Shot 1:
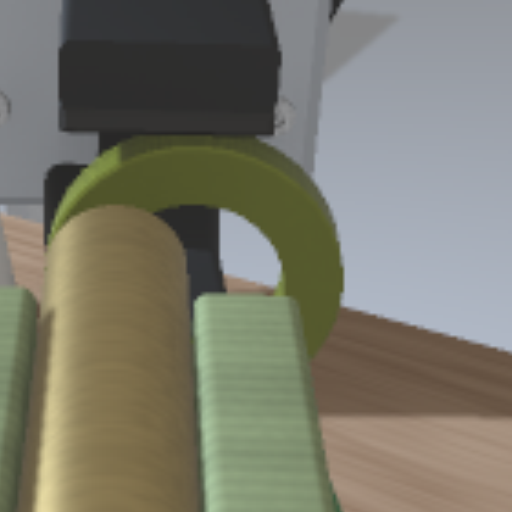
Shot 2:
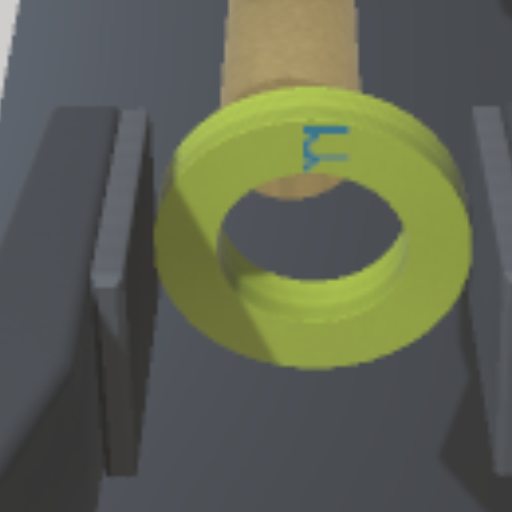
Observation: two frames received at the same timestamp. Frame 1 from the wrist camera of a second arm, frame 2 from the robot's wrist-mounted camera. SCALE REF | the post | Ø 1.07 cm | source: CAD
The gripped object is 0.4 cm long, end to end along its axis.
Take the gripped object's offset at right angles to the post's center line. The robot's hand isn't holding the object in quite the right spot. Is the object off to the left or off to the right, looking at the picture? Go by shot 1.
It's off to the right.
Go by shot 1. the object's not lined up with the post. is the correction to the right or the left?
to the left
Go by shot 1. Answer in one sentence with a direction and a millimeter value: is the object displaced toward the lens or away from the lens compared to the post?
It is displaced 1.9 mm away from the lens.
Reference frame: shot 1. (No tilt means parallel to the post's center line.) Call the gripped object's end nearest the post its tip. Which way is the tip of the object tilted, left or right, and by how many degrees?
Left, 2 degrees
